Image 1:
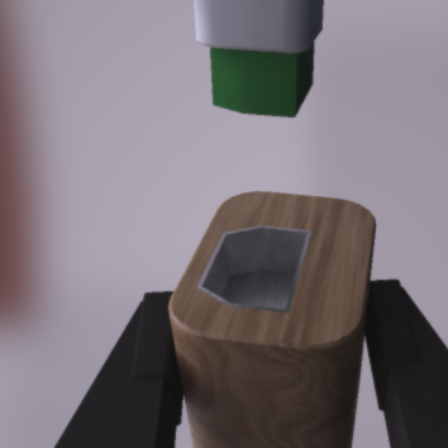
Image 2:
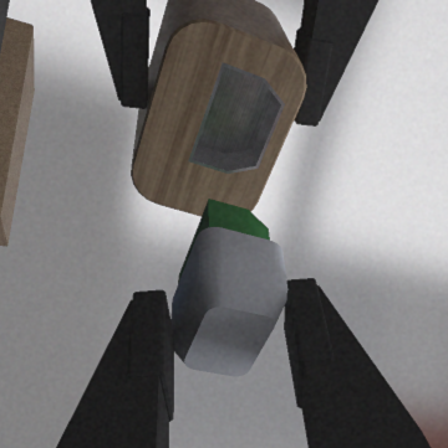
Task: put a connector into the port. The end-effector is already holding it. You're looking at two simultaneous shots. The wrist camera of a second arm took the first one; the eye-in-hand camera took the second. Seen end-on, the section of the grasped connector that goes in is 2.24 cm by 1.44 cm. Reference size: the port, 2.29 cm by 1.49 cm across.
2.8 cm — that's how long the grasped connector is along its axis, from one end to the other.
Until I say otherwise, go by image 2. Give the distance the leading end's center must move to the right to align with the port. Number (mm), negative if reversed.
+7.3
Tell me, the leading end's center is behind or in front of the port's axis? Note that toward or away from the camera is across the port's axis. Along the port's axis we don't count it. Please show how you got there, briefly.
Image 2: leading end at x=224, y=246, port at x=238, y=126
Image 1: leading end at x=264, y=97, port at x=255, y=263
Let g be the gap along the axis, d the offset away from image 2's camera, and s the offset to the right in image 2
s ≈ -7.3 mm
In image 2 it looks 24.1 mm out along the axis: 0.39 g + 0.92 d + 0.06 s = 24.1
In image 1 it looks 29.2 mm out along the axis: 0.81 g + 0.57 d - 0.14 s = 29.2
Solving: g = 22.8 mm, d = 17.0 mm
Final answer: behind
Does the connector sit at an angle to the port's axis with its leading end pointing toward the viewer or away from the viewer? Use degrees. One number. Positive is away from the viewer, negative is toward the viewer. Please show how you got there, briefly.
If it were straight, the connector would be seen about 34° from end-on
It's seen about 40° from end-on
Its rear end leans 40 - 34 = 6° away from the viewer, so its leading end points toward the viewer
Final answer: -6
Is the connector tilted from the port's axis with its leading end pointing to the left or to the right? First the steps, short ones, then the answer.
Leading end at x=224, y=246
20 mm back along its center line: x=227, y=312
If it were straight, that would be at x=231, y=303
The difference has a component of 5.8 px to the left
At about 5.2 px/mm, that's 5.8 / 5.2 = 1.1 mm
Its rear end leans asin(1.1 / 20) = 3° that way, so its leading end points to the right
Final answer: right
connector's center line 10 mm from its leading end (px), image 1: x=264, y=36
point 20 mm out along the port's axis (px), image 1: x=250, y=159
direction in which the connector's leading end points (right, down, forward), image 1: [-0.05, 0.84, 0.55]
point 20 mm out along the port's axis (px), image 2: x=246, y=164
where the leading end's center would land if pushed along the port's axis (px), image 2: x=218, y=196
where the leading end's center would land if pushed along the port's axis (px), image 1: x=268, y=208
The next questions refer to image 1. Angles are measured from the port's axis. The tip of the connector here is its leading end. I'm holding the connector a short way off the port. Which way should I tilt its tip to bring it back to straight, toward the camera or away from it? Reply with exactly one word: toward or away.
away
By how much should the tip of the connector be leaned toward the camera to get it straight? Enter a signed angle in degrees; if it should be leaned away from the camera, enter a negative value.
-7°
